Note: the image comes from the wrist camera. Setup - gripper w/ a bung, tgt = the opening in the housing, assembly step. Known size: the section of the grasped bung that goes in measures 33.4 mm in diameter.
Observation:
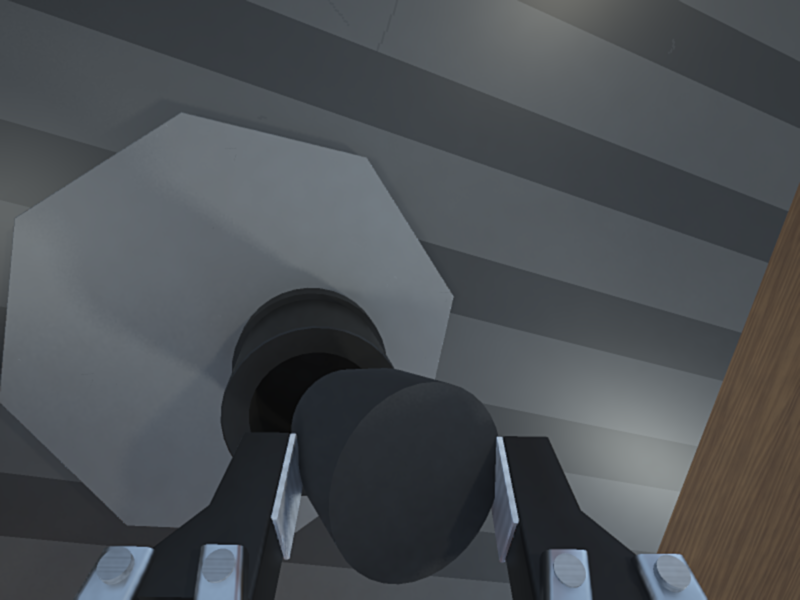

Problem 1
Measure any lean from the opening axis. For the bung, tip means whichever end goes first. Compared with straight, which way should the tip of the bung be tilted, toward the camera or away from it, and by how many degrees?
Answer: Toward the camera, 4°
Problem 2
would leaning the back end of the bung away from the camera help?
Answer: yes
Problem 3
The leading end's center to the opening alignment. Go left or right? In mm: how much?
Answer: left, 6.5 mm
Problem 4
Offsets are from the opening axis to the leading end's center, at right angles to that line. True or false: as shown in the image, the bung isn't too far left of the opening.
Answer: True
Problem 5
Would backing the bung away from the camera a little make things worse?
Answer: No
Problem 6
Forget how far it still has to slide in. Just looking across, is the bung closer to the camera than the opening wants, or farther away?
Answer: closer
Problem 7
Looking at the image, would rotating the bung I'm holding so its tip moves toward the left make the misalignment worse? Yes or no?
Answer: Yes
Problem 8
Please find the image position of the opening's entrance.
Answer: (316, 414)
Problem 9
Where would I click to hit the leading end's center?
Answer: (343, 422)
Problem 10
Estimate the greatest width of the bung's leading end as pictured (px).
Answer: 111 px
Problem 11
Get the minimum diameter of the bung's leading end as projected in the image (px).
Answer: 93 px
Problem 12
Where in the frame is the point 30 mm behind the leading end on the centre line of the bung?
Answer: (406, 469)
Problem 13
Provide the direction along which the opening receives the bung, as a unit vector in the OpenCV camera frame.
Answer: [-0.21, -0.19, 0.96]
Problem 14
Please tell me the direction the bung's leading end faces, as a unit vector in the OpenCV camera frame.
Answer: [-0.49, -0.06, 0.87]
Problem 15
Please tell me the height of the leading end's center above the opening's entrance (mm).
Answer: 11.0 mm
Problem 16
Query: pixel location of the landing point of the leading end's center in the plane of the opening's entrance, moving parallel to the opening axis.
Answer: (339, 404)
